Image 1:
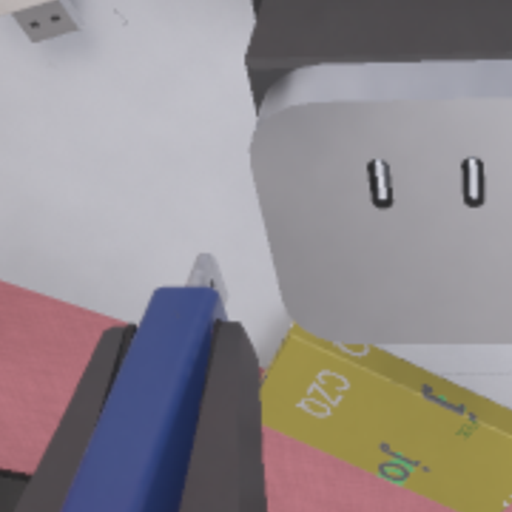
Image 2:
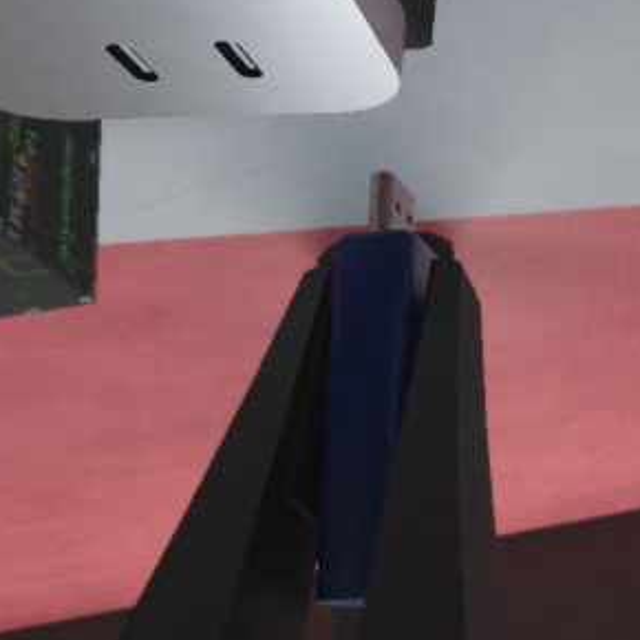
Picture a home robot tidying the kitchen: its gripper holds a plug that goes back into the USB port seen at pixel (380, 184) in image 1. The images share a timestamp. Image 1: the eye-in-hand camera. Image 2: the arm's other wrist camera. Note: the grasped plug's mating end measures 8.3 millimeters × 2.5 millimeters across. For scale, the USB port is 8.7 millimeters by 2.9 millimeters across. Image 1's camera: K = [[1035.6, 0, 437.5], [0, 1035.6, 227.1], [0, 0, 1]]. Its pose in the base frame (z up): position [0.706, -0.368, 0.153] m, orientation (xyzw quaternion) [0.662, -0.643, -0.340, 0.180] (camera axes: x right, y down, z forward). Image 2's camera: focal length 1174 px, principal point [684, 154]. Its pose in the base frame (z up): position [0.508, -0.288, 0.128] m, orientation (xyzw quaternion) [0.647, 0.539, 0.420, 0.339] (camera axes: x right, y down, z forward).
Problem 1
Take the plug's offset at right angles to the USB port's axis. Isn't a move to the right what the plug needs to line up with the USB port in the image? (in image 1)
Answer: Yes
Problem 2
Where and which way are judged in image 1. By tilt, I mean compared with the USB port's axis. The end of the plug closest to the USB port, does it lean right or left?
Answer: It leans right.
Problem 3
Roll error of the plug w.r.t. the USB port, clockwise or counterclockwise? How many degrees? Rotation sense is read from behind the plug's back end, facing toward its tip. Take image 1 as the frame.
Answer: 2° counterclockwise
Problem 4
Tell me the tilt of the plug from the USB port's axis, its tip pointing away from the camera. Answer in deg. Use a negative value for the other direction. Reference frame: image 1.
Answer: 0
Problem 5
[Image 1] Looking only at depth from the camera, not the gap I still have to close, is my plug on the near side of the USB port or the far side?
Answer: It's on the far side.
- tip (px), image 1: [213, 275]
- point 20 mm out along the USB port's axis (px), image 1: [366, 296]
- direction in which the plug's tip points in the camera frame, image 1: [0.10, -0.67, 0.74]
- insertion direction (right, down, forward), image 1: [0.04, -0.68, 0.73]
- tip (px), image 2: [393, 185]
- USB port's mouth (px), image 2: [239, 60]
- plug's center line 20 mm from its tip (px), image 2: [385, 375]
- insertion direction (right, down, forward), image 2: [0.00, -0.91, 0.41]
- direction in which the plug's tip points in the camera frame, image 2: [-0.06, -0.92, 0.40]
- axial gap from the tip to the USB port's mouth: 16 mm
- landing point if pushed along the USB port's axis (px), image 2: [408, 51]
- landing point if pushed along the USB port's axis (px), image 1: [236, 190]
